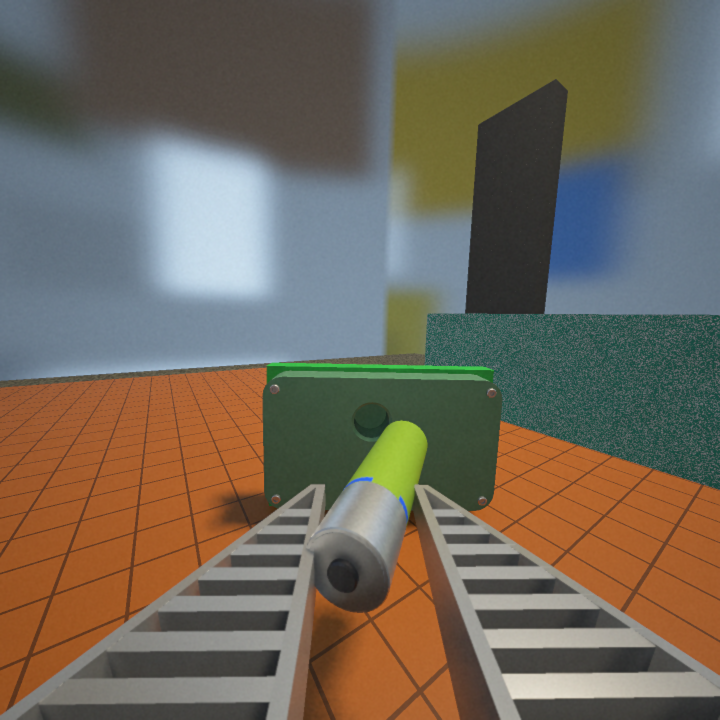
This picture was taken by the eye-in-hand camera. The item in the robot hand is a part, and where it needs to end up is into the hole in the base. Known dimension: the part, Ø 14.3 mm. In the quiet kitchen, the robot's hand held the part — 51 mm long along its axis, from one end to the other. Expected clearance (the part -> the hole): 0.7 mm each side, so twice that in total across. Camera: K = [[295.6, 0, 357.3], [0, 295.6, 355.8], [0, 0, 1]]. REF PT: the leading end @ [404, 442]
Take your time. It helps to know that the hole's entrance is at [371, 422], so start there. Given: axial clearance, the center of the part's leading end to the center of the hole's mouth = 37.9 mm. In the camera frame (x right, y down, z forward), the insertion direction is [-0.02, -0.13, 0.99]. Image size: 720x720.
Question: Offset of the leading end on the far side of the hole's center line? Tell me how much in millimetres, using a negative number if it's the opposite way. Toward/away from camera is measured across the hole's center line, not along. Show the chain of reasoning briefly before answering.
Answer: Leading end at [404, 442], hole at [371, 422]
Gap along the axis ≈ 37.9 mm
Pushed straight in, it lands at [389, 406]
Its miss has a component of 10.6 px closer to the camera
Scale that way ≈ 2.19 px/mm
Offset = 10.6 / 2.19 = 4.8 mm
=> -4.8

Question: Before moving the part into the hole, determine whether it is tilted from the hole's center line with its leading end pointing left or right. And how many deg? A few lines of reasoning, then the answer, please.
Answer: Leading end at [404, 442]
50 mm back along its center line: [344, 572]
If it were straight, that would be at [464, 587]
The difference has a component of 112.7 px left
At about 6.68 px/mm, that's 112.7 / 6.68 = 16.9 mm
Its tail end leans asin(16.9 / 50) = 20° that way, so its leading end points right
=> 20° right

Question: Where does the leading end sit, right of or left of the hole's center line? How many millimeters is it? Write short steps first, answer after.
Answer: Leading end at [404, 442], hole at [371, 422]
Gap along the axis ≈ 37.9 mm
Pushed straight in, it lands at [389, 406]
Its miss has a component of 21.1 px right
Scale that way ≈ 2.27 px/mm
Offset = 21.1 / 2.27 = 9.3 mm
=> 9.3 mm right

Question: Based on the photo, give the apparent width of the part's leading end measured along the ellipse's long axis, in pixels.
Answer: 47

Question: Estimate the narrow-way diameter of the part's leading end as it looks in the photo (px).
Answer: 41

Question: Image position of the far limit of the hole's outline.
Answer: [376, 438]

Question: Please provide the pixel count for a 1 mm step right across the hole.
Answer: 2.3

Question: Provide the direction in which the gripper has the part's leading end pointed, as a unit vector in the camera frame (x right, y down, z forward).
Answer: [0.33, -0.13, 0.93]

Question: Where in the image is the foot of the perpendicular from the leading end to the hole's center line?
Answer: [379, 464]
